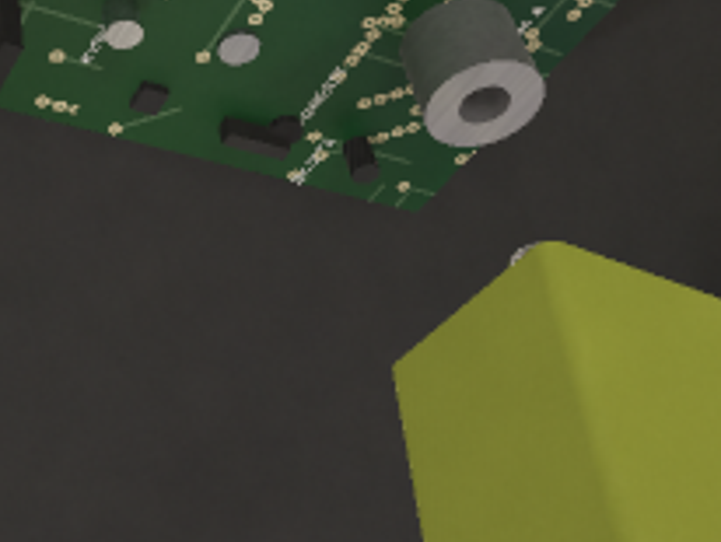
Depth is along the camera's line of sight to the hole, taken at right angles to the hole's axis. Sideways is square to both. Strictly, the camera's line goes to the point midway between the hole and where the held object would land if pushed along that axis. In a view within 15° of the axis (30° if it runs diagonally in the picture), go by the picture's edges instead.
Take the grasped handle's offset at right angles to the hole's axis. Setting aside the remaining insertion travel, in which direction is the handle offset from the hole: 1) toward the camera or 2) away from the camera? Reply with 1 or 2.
1
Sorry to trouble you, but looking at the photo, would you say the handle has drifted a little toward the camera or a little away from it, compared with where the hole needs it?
toward
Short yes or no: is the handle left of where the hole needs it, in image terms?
Yes
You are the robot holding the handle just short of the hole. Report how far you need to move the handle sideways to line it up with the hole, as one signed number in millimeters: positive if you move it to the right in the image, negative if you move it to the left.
+1.3 mm
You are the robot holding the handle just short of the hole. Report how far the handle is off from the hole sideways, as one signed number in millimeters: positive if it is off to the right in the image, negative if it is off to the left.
-1.3 mm
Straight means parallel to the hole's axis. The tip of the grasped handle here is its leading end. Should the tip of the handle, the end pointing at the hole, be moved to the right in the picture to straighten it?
No
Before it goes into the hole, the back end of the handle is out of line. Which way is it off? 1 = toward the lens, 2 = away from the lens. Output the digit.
1
